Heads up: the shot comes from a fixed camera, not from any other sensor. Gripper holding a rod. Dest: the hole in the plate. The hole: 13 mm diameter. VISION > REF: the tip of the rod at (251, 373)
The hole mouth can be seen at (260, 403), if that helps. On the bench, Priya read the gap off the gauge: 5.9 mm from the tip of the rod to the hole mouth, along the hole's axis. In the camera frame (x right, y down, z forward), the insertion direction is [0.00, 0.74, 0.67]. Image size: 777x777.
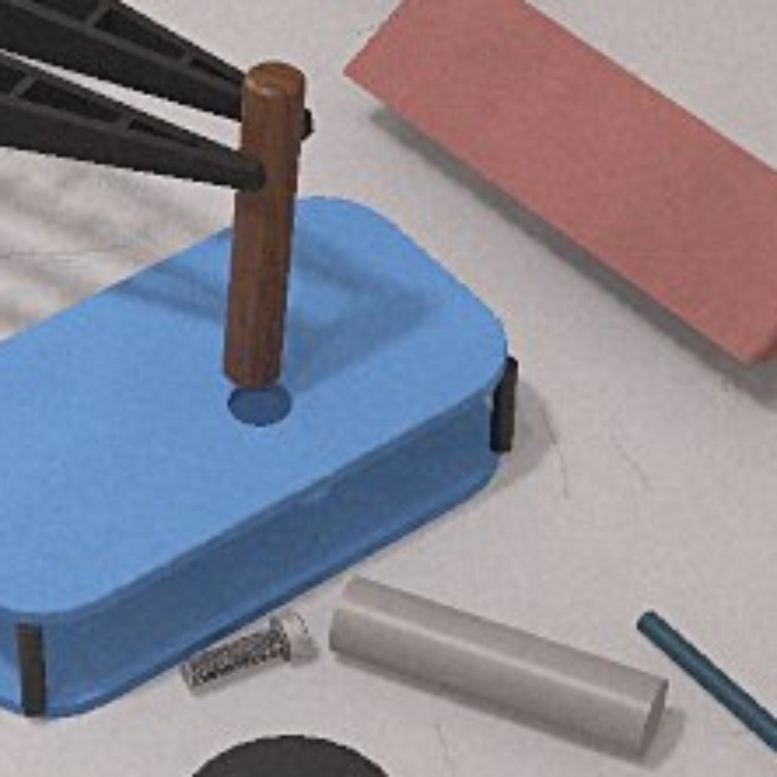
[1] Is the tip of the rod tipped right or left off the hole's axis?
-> Left
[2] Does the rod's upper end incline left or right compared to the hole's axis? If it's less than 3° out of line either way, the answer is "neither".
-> Right
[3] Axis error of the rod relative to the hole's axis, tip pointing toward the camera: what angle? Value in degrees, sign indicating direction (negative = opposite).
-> 7
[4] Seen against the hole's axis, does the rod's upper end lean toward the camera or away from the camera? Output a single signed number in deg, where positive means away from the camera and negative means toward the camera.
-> 7
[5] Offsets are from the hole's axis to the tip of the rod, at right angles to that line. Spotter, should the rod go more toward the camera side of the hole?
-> Yes
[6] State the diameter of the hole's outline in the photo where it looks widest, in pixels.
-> 65
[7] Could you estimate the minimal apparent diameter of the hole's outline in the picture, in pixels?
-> 46
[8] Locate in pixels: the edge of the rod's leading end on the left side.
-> (226, 372)
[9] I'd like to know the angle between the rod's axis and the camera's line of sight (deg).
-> 52
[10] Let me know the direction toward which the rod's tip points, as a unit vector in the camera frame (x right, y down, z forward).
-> [-0.07, 0.82, 0.57]
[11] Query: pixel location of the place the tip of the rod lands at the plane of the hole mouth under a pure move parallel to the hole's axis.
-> (251, 394)
